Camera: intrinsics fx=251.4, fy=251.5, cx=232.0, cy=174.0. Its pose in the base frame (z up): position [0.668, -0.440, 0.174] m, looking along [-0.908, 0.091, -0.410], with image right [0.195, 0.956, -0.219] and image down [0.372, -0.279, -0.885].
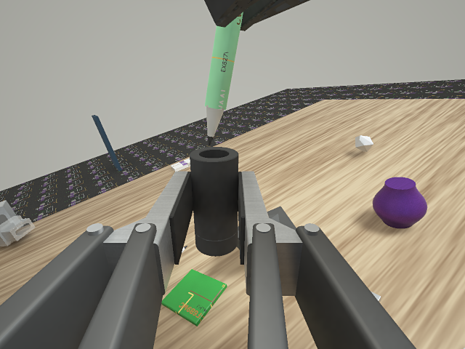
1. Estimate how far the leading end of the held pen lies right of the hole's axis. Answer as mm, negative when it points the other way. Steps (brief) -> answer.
Leading end at (209, 145), hole at (214, 153)
Gap along the axis ≈ 3.8 mm
Pushed straight in, it lands at (209, 152)
Its miss has a component of 4.6 px left
Scale that way ≈ 2.01 px/mm
Offset = 4.6 / 2.01 = 2.3 mm
Final answer: -2.3

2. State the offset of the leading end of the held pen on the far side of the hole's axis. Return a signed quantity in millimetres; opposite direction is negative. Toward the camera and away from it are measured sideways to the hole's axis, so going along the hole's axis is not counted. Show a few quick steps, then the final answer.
Leading end at (209, 145), hole at (214, 153)
Gap along the axis ≈ 3.8 mm
Pushed straight in, it lands at (209, 152)
Its miss has a component of 1.0 px away from the camera
Scale that way ≈ 0.6 px/mm
Offset = 1.0 / 0.6 = 1.7 mm
Final answer: 1.7

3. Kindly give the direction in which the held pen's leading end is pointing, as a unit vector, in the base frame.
[0.00, -0.41, -0.91]

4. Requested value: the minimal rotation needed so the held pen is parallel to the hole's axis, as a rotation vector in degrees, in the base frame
[11, 0, 0]

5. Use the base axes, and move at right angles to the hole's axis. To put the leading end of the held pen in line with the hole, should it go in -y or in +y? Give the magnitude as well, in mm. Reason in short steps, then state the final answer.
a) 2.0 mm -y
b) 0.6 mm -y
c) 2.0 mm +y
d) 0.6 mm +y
Move right ≈ 2.3 mm, along [0.11, 0.97, -0.22]
Move away from the camera ≈ -1.7 mm, along [-0.99, 0.11, -0.02]
y: 2.3 × 0.97 + -1.7 × 0.11 = 2.0 mm
Final answer: c

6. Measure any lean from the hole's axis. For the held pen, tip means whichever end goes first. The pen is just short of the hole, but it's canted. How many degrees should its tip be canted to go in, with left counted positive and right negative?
-11°

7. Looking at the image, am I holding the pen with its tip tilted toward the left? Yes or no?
Yes

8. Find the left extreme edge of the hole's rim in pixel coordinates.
(199, 153)

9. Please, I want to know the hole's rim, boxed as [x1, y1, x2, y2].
[199, 149, 229, 157]

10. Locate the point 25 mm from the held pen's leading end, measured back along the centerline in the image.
(217, 92)

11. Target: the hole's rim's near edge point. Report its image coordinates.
(214, 158)

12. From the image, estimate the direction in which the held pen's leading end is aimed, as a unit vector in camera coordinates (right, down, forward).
[-0.19, 0.92, 0.33]

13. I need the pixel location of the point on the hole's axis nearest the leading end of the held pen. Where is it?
(213, 145)
